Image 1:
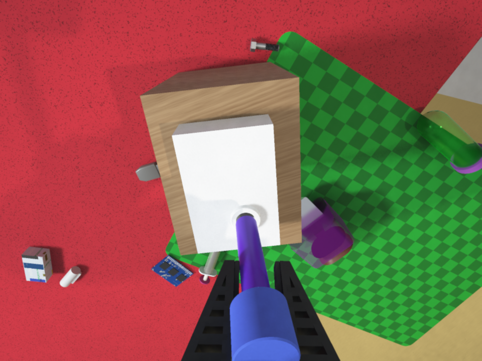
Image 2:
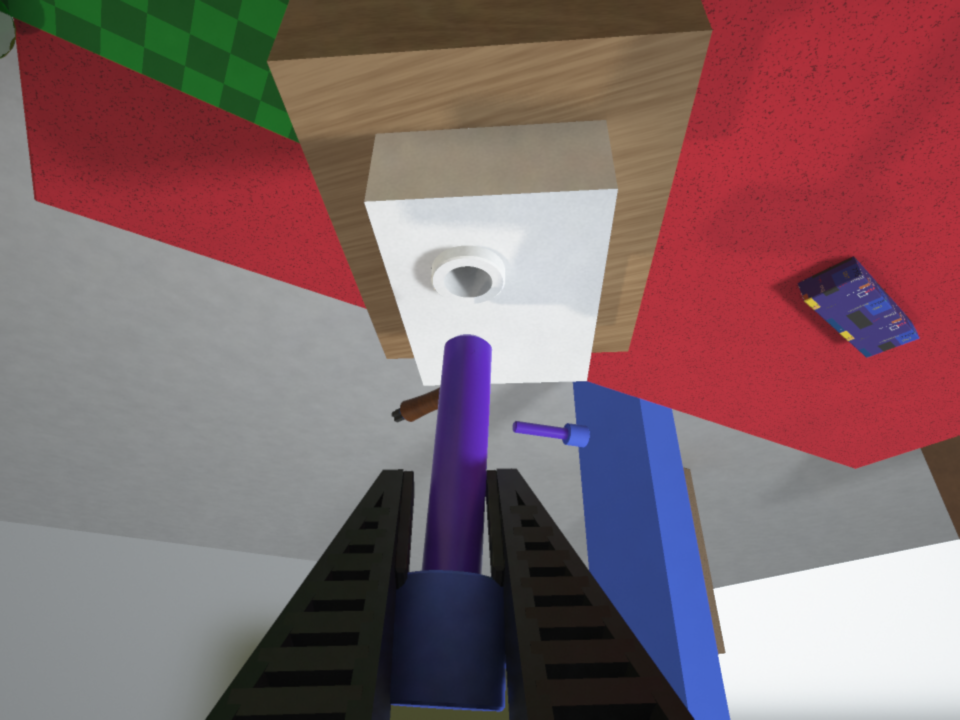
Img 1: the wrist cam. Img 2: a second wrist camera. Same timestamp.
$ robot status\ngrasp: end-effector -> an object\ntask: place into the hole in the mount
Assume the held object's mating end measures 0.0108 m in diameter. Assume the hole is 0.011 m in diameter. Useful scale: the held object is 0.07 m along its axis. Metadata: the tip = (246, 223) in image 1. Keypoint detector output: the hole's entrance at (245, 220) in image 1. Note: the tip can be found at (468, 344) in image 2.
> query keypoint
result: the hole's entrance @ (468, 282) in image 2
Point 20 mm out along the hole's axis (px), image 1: (247, 243)
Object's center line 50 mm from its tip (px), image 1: (258, 305)
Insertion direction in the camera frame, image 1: [-0.03, -0.44, 0.90]
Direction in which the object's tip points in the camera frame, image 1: [-0.07, -0.44, 0.90]
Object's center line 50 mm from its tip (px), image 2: (451, 578)
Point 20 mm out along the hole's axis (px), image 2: (465, 357)
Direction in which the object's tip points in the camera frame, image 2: [0.05, -0.84, 0.53]
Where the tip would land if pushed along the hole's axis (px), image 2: (469, 301)
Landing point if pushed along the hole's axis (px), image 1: (244, 210)
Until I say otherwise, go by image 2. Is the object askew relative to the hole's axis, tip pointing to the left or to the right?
Right
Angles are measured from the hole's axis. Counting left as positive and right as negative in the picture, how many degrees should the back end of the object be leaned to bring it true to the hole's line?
-2°
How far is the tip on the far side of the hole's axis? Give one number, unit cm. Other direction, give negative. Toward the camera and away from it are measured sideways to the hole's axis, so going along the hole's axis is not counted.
0.69
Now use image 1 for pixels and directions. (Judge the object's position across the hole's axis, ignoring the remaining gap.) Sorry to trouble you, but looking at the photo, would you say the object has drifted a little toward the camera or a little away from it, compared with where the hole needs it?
toward
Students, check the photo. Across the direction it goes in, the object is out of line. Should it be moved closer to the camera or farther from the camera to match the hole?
Farther
